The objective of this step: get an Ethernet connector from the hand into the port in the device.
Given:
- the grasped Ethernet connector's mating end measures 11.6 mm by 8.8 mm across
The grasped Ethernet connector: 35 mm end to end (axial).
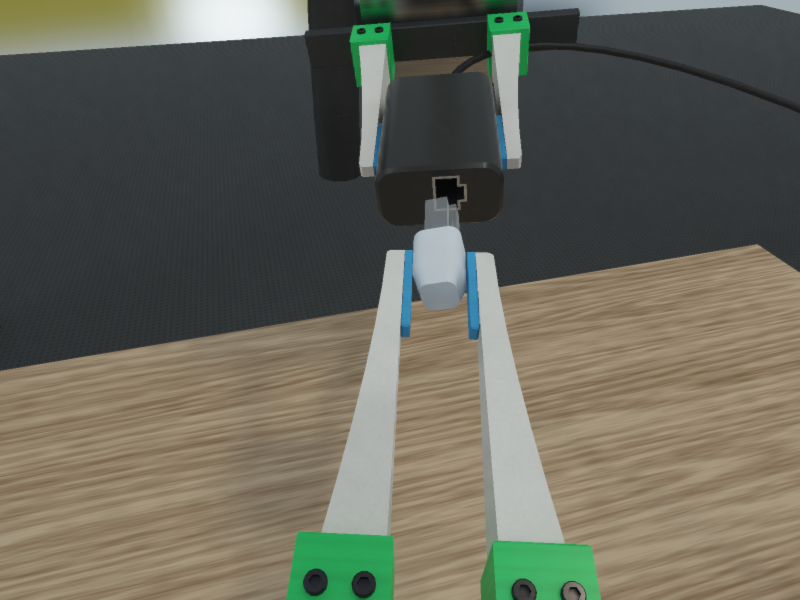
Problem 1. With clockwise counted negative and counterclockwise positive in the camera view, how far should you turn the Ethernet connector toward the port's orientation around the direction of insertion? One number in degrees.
-9°

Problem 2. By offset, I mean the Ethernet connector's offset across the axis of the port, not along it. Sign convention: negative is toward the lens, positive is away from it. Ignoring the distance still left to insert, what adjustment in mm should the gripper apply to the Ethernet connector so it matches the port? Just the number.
1.3

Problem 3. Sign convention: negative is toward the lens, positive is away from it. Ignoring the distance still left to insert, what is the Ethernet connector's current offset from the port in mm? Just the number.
-1.3

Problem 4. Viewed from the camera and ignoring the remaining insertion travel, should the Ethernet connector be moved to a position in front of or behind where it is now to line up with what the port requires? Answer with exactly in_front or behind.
behind

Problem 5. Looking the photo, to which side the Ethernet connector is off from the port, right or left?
Left

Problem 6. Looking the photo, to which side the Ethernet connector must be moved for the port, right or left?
Right
